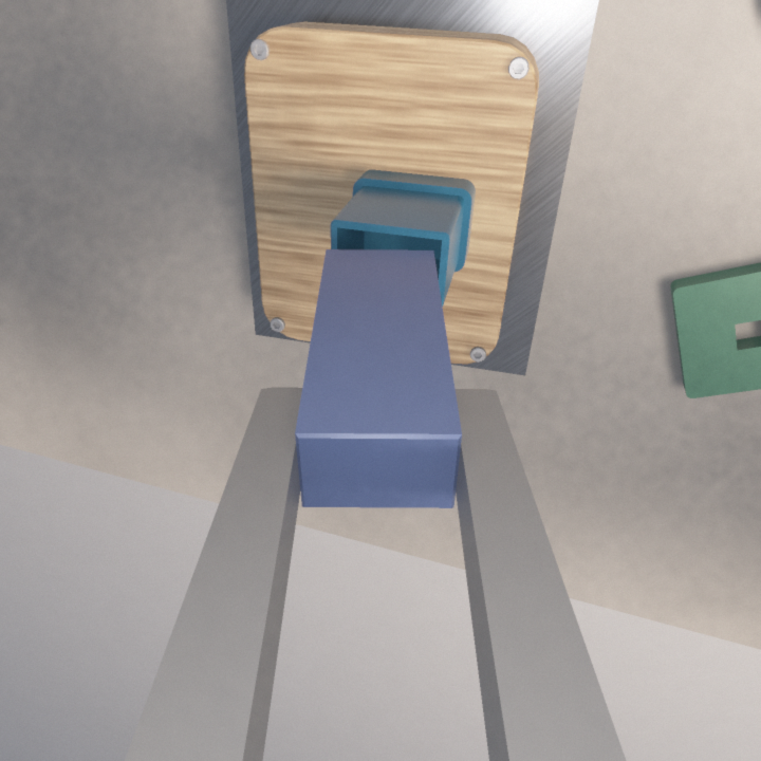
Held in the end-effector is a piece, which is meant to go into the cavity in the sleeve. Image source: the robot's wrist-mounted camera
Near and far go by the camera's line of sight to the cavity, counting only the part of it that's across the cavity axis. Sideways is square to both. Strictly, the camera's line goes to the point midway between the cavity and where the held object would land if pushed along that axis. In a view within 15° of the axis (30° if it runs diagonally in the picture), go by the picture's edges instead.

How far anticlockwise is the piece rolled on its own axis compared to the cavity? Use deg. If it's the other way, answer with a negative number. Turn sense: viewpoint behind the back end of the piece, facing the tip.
+1
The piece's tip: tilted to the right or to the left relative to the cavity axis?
Left
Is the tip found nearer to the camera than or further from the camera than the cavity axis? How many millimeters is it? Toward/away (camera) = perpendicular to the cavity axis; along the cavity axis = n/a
Further, 1.6 mm
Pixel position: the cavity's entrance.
(387, 266)
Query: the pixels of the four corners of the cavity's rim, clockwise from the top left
(337, 227), (442, 240), (436, 303), (337, 290)
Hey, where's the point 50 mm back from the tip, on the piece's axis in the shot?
(378, 416)
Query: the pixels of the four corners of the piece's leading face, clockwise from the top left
(328, 250), (431, 251), (427, 307), (331, 306)
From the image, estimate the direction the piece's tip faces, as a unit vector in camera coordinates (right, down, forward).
[0.00, -0.59, 0.81]
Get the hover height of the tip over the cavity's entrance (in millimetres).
4.9 mm
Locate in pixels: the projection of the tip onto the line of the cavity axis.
(382, 274)
